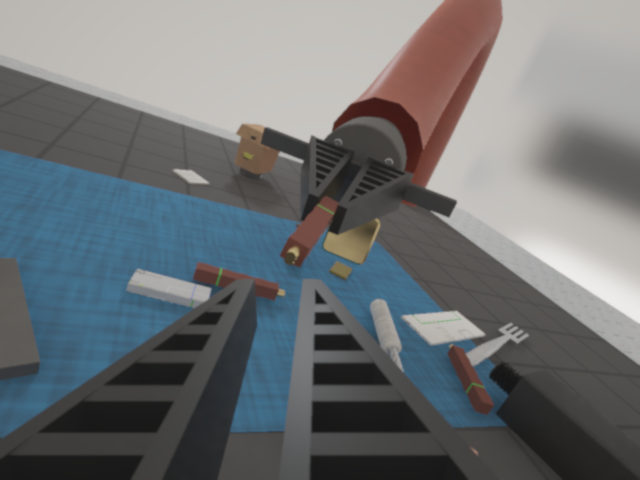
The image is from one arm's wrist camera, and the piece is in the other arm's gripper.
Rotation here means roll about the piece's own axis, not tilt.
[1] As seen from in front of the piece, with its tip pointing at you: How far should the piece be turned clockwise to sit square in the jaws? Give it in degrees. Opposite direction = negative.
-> -8.1
